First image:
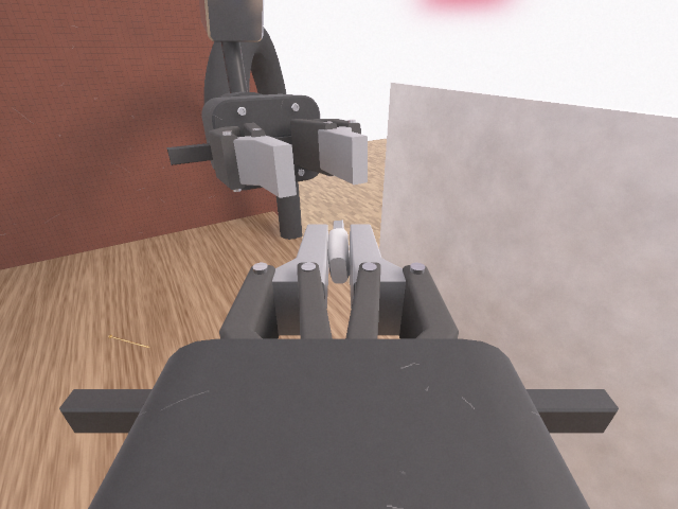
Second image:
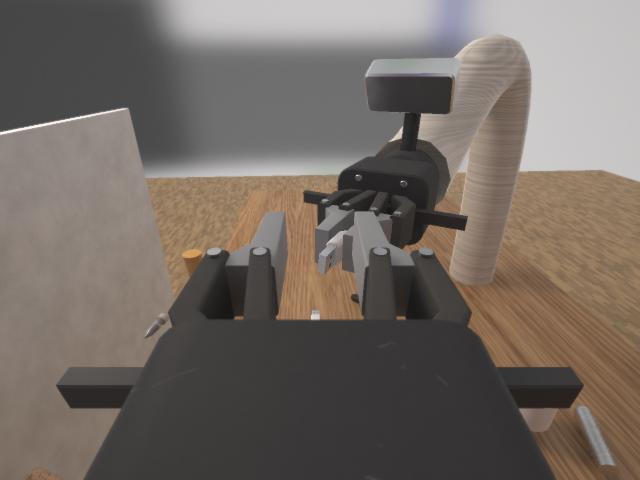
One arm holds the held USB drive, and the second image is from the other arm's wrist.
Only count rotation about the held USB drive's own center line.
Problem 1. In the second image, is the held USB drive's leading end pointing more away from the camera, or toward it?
Toward

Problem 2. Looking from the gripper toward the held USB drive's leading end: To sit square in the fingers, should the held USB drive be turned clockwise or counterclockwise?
Clockwise
